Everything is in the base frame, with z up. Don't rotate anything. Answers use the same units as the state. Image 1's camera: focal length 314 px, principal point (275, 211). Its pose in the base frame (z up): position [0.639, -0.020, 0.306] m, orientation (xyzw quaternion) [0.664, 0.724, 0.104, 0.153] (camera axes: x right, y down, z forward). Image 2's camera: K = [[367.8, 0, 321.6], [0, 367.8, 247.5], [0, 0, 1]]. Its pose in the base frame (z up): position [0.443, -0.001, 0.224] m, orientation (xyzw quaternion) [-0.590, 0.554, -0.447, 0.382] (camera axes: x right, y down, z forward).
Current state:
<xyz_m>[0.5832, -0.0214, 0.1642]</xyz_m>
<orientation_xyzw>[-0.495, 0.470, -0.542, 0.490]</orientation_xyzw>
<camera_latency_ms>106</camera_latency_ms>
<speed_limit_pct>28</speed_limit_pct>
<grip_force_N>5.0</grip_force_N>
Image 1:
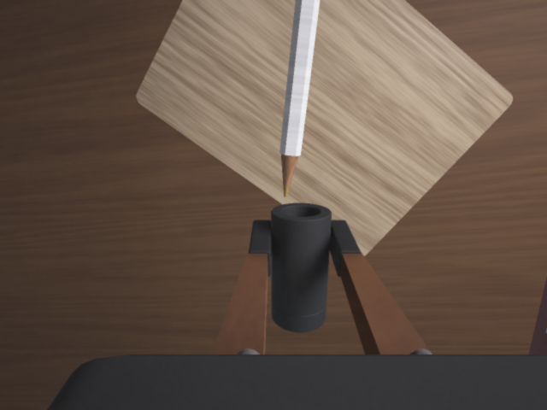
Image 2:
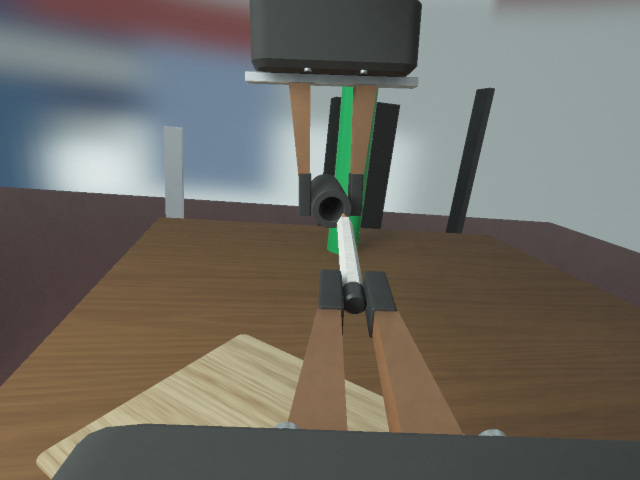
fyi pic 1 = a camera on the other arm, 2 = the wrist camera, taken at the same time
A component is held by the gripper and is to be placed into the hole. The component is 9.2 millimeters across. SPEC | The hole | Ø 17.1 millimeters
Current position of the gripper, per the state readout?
[0.5832, -0.0214, 0.1642]
